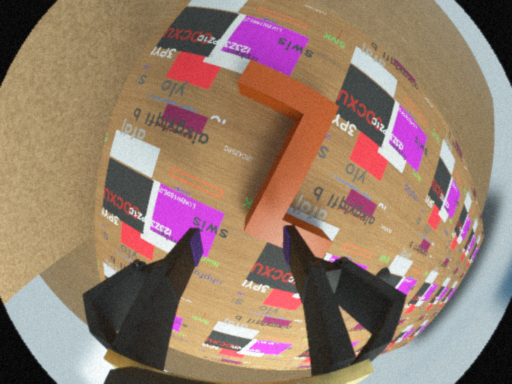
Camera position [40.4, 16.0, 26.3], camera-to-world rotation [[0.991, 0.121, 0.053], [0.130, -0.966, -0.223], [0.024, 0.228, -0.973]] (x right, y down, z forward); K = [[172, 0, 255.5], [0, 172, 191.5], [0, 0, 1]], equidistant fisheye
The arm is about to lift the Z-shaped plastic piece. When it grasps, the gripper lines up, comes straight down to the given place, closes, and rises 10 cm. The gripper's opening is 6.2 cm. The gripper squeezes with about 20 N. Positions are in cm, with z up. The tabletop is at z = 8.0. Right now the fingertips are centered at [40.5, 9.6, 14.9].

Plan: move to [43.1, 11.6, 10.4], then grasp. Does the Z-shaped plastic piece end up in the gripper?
Yes.
